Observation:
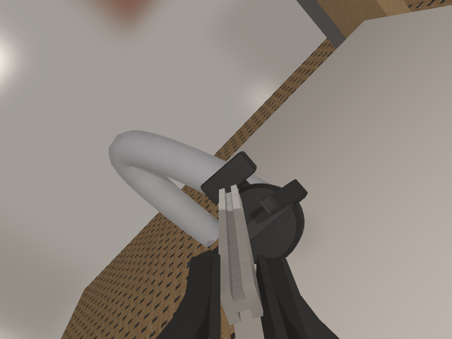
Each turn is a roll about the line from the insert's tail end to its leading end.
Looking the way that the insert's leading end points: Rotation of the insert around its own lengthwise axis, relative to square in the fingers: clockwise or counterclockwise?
counterclockwise
